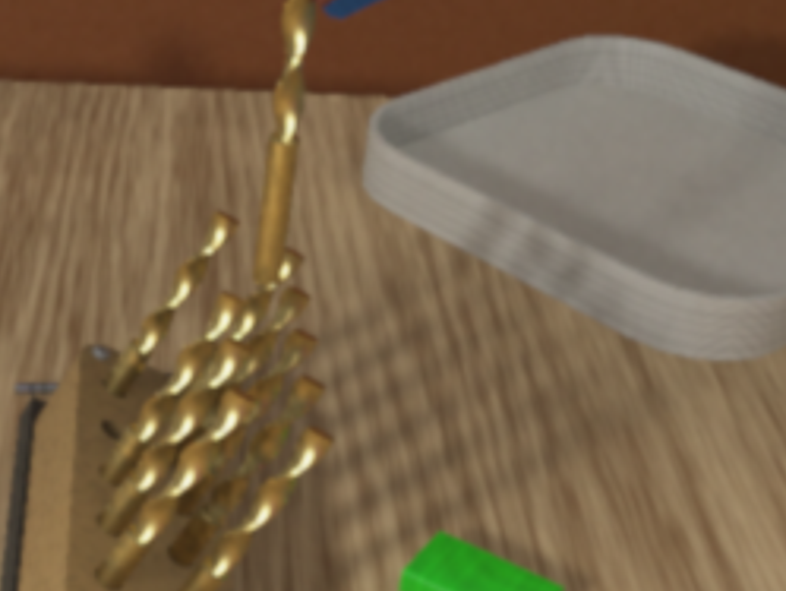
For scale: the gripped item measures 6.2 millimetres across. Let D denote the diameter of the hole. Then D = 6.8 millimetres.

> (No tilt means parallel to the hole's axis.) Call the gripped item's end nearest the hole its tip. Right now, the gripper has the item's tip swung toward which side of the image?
Right
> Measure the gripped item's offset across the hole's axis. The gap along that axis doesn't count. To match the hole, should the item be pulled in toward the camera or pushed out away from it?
Pushed out
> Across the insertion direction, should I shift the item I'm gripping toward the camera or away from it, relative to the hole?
I should shift it away from the camera.
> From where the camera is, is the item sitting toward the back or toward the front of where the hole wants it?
front
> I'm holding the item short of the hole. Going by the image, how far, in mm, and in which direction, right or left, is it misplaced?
9.1 mm, right
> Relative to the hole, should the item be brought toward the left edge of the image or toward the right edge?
It should be brought toward the left edge.
